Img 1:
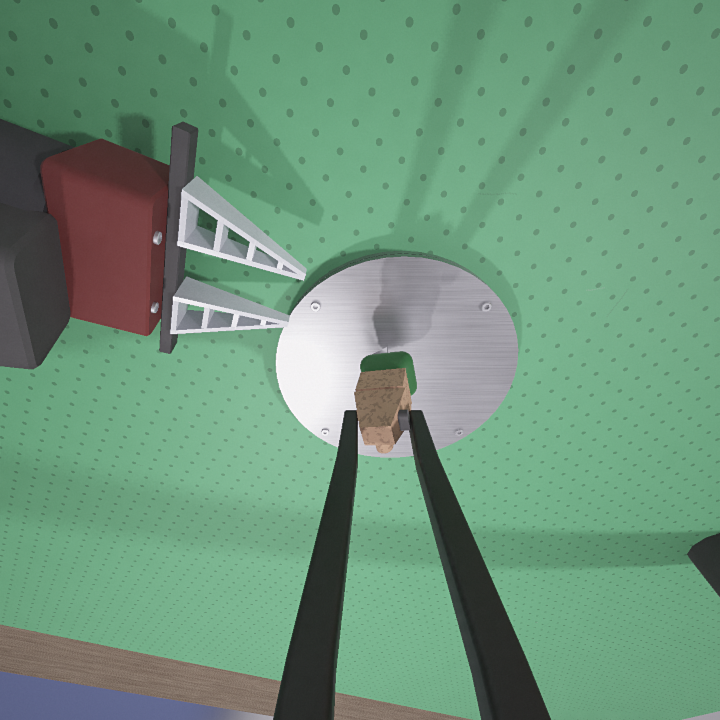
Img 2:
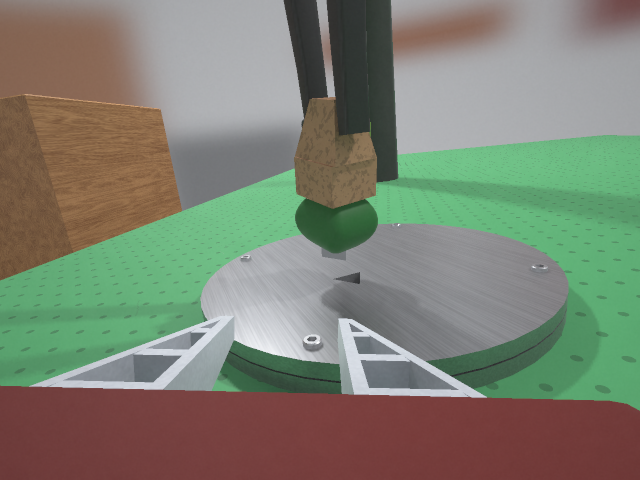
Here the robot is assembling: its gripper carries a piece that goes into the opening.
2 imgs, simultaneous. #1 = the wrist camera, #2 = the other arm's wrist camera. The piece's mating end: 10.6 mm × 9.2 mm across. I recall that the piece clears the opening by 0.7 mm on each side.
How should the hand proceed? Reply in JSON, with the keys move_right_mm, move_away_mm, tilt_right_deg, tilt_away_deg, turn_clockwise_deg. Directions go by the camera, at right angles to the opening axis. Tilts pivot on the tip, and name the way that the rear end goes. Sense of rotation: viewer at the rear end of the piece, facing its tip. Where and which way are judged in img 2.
{"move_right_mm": 5.1, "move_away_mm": -3.6, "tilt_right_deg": -4, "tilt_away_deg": 9, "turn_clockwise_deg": 13}
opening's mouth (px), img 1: [381, 355]
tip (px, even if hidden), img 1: [391, 359]
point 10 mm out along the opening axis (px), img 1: [382, 365]
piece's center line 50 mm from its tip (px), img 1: [380, 418]
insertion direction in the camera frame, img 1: [0.00, -0.54, 0.84]
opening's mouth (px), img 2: [350, 278]
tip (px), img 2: [336, 255]
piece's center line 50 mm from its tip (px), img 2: [334, 131]
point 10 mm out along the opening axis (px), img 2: [348, 255]
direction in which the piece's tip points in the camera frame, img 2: [0.04, 0.90, 0.43]
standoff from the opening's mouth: 9 mm
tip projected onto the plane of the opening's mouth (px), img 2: [338, 276]
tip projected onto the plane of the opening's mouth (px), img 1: [390, 351]
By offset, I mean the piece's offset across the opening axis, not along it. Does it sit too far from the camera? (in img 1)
No.
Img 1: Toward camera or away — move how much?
2 mm away from the camera.
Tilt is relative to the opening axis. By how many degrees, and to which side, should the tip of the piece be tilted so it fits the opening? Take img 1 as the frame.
10° to the left
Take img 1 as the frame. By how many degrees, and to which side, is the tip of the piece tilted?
10° to the right
